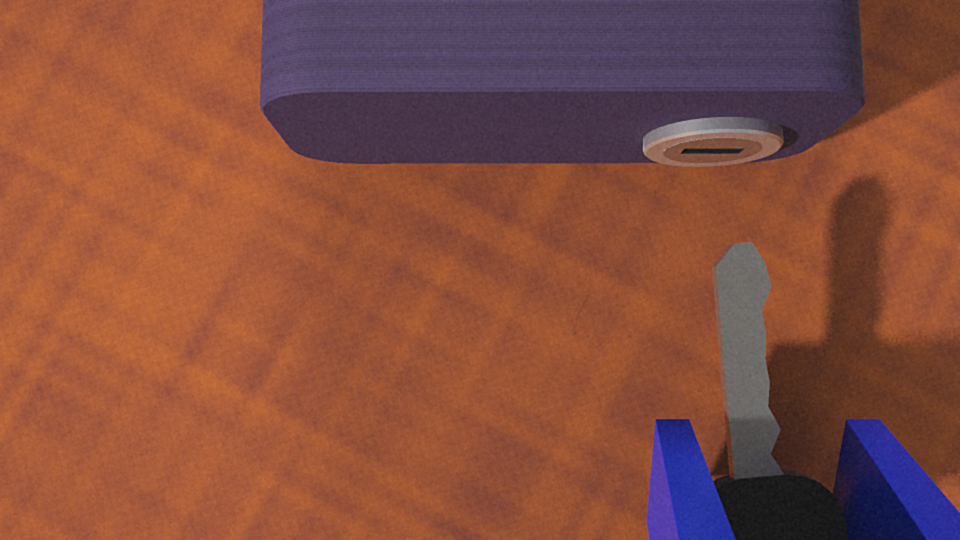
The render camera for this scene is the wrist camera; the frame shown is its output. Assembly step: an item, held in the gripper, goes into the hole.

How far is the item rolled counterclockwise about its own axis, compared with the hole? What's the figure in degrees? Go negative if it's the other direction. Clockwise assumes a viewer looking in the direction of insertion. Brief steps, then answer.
Across its tip, its midline runs from (732, 243) to (749, 242)
Matched to the hole, that would run from (732, 243) to (749, 242)
So it's rolled about 0°
Answer: 0
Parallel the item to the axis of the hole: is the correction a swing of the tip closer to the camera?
No
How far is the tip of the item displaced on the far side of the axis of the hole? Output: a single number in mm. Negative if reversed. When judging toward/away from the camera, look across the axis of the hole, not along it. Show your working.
Tip at (740, 242), hole at (712, 150)
Gap along the axis ≈ 14.1 mm
Pushed straight in, it lands at (736, 145)
Its miss has a component of 3.9 px closer to the camera
Scale that way ≈ 1.77 px/mm
Offset = 3.9 / 1.77 = 2.2 mm
Answer: -2.2
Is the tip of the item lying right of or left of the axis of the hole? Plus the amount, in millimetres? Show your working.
Tip at (740, 242), hole at (712, 150)
Gap along the axis ≈ 14.1 mm
Pushed straight in, it lands at (736, 145)
Its miss has a component of 24.8 px right
Scale that way ≈ 7.17 px/mm
Offset = 24.8 / 7.17 = 3.5 mm
Answer: 3.5 mm right
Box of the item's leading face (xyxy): [729, 242, 751, 243]
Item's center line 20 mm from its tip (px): (752, 384)
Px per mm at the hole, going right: 7.1
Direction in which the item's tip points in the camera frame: [-0.09, -1.00, 0.00]
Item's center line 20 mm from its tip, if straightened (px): (746, 386)
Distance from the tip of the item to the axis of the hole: 4.1 mm
